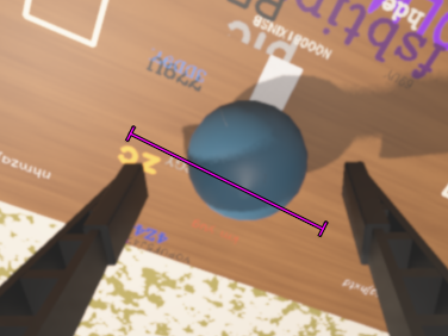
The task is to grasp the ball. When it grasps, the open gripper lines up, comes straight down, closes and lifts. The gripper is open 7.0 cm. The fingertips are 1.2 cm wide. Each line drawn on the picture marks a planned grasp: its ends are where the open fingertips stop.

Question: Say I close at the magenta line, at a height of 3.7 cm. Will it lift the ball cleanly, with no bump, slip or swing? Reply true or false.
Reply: false
